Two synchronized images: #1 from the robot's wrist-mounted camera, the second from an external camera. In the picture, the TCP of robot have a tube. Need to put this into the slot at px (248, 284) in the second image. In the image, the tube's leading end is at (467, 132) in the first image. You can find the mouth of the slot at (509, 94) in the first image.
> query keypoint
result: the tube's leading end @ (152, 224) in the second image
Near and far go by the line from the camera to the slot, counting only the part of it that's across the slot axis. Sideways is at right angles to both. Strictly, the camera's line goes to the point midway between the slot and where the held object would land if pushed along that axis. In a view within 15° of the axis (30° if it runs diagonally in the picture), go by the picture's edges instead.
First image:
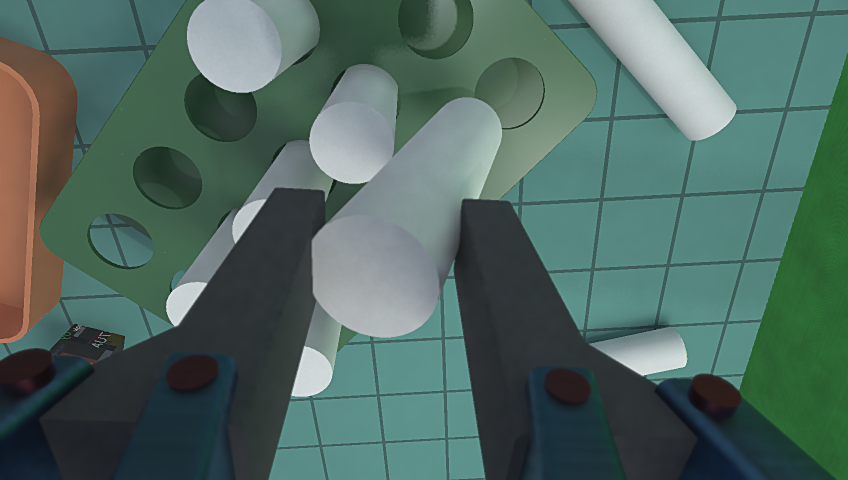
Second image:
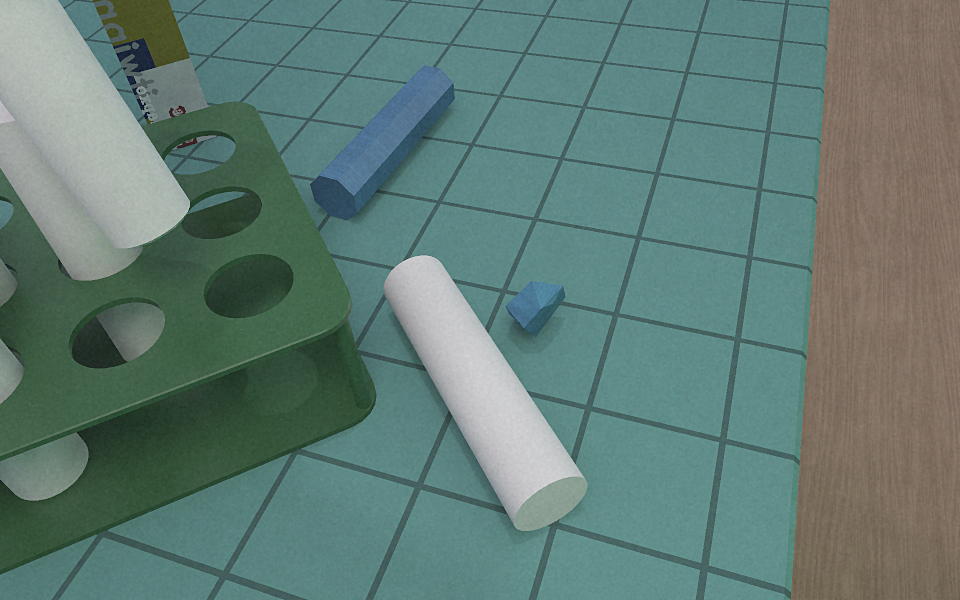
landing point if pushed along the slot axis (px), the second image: (183, 287)
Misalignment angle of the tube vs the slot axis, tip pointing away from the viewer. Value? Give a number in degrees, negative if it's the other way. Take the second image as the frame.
-12.8
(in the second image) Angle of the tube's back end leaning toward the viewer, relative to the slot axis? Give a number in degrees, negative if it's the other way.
-12.8
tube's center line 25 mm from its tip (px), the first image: (452, 154)
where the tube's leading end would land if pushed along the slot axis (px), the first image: (460, 114)
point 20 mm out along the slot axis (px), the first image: (520, 107)
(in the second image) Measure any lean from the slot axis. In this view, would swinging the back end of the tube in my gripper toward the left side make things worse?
Yes
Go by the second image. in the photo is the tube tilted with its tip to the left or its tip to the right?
right
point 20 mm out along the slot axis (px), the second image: (227, 232)
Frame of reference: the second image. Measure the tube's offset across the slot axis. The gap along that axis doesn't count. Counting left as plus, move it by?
-16.4 mm
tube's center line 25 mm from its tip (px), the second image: (94, 142)
